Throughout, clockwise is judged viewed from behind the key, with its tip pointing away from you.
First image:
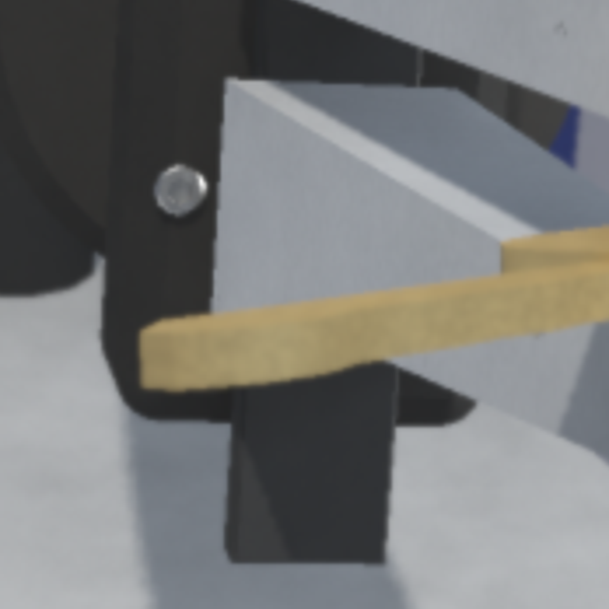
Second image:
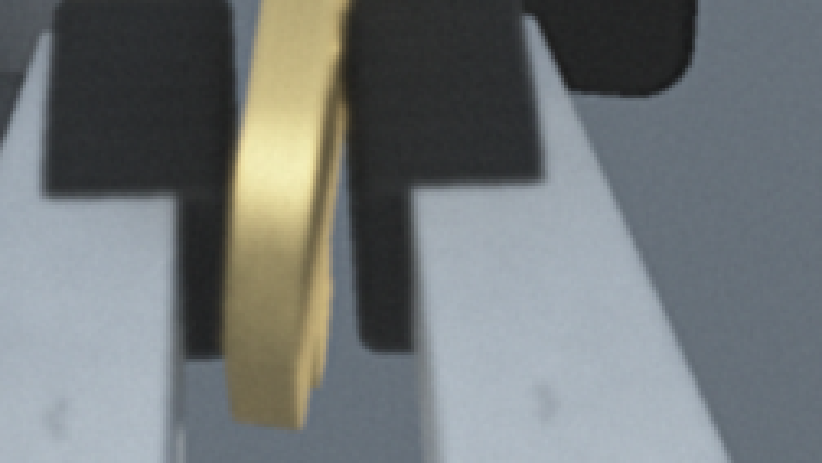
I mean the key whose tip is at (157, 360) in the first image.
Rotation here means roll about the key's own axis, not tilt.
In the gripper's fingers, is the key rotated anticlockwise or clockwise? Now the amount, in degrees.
Clockwise, 10°
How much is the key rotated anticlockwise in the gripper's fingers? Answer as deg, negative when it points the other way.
-10
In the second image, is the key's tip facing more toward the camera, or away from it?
Away
